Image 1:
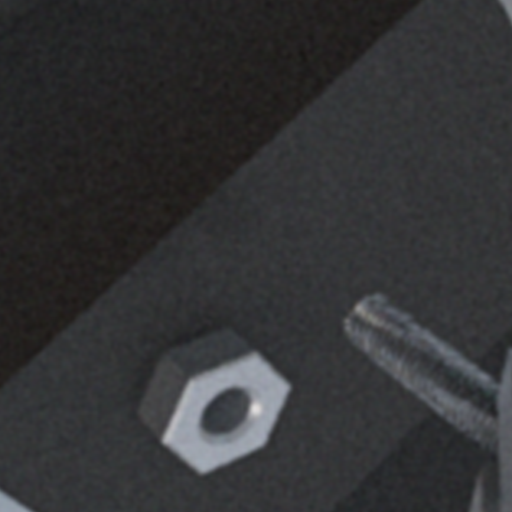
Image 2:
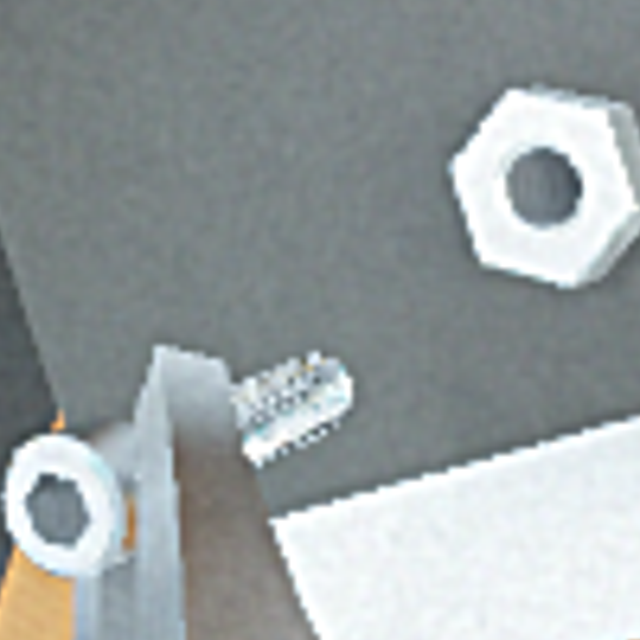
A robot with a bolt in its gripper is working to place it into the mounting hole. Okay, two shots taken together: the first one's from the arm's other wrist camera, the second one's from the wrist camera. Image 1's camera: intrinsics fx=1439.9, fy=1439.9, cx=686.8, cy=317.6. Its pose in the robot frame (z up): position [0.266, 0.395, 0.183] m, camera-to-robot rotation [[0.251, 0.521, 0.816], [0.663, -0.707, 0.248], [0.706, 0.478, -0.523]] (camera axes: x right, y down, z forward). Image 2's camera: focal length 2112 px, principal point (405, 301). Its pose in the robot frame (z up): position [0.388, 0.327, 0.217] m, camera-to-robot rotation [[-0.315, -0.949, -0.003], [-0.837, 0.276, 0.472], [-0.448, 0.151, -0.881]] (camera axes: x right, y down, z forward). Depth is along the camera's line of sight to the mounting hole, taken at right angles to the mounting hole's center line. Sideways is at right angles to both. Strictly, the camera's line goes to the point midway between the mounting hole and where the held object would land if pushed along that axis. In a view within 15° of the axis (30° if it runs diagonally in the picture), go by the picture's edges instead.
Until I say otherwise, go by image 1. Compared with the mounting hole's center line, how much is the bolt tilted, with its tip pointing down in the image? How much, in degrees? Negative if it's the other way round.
0
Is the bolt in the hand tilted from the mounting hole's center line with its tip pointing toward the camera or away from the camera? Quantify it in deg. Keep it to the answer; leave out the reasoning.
away, 2 degrees
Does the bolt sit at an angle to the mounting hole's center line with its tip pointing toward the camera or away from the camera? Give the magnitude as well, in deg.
away, 2 degrees
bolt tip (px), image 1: (367, 318)
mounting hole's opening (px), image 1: (230, 415)
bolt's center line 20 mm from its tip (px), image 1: (484, 410)
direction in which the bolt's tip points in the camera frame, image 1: [-0.70, -0.46, 0.54]
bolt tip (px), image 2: (320, 391)
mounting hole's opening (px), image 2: (539, 189)
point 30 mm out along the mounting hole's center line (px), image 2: (360, 237)
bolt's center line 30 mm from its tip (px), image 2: (96, 492)
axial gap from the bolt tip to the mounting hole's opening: 13 mm
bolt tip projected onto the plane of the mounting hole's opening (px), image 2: (394, 362)
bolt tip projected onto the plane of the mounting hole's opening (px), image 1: (300, 264)
